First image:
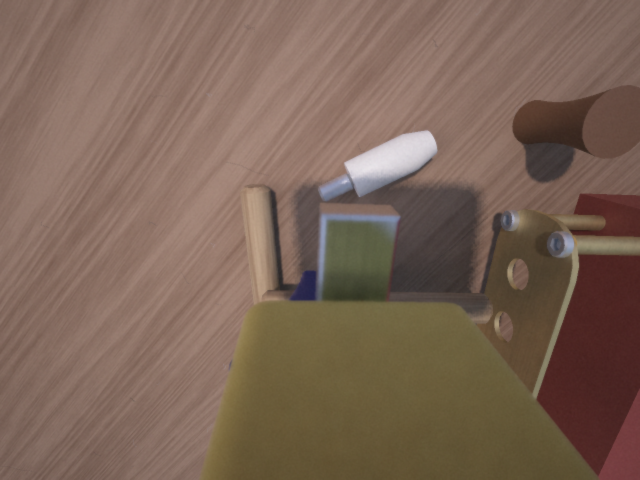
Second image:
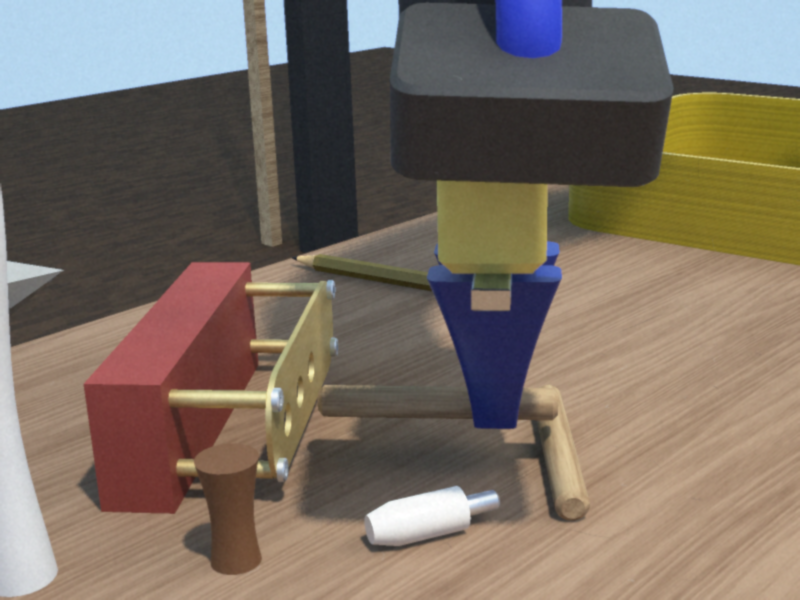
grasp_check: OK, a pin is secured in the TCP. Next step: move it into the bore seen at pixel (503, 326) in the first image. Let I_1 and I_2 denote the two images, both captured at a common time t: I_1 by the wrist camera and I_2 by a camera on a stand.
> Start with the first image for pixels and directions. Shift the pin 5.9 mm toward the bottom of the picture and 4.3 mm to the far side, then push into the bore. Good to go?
Yes. It's already straight, so go ahead.
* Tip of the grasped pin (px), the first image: (487, 308)
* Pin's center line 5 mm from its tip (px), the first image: (472, 308)
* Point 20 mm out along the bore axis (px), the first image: (445, 326)
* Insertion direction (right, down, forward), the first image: [1.00, 0.02, 0.06]
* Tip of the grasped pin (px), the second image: (319, 400)
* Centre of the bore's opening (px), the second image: (300, 391)
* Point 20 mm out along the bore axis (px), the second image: (363, 392)
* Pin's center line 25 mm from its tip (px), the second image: (400, 401)
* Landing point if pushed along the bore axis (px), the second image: (295, 400)
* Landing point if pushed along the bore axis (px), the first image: (509, 308)

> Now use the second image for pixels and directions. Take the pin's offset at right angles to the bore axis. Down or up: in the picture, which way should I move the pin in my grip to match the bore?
up
